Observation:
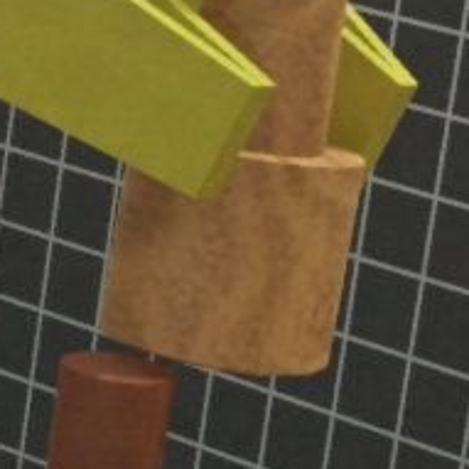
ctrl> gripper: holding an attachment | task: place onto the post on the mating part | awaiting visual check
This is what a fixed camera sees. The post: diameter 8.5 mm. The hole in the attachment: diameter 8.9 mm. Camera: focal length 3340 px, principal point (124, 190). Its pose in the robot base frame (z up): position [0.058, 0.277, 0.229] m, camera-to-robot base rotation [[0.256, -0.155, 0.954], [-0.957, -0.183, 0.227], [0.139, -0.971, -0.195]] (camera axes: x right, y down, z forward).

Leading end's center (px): (212, 345)
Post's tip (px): (118, 367)
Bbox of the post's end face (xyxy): [61, 351, 175, 383]
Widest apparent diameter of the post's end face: 115 px
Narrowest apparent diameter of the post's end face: 28 px
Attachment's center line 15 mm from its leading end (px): (246, 154)
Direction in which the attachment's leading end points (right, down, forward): [-0.17, 0.97, 0.16]
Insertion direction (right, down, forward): [-0.14, 0.97, 0.19]

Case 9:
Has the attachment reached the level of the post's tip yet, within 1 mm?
Yes
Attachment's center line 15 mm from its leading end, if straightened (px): (241, 154)
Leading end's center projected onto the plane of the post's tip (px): (211, 352)

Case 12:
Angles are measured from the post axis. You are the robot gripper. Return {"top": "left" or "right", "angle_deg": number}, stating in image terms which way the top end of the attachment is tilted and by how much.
{"top": "right", "angle_deg": 2}

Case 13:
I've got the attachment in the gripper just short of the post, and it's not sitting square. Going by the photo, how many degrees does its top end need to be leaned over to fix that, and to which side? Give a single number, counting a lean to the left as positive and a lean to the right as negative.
2°

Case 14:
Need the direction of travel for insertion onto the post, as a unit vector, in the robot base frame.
[0.00, 0.00, -1.00]

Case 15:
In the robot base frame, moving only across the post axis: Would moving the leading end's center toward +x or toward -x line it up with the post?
-x

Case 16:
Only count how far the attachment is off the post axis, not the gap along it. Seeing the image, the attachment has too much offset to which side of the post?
The right

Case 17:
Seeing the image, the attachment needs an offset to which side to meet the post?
The left

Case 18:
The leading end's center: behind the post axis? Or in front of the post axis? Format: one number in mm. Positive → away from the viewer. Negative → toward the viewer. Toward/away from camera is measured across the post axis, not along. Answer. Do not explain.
8.7

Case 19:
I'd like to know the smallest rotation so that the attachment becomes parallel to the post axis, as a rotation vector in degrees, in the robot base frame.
[-1, -2, 0]

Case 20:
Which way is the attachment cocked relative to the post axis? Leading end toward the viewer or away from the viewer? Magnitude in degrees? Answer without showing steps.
2 degrees toward

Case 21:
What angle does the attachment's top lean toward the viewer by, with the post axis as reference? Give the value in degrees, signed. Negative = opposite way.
-2
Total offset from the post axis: 11.0 mm
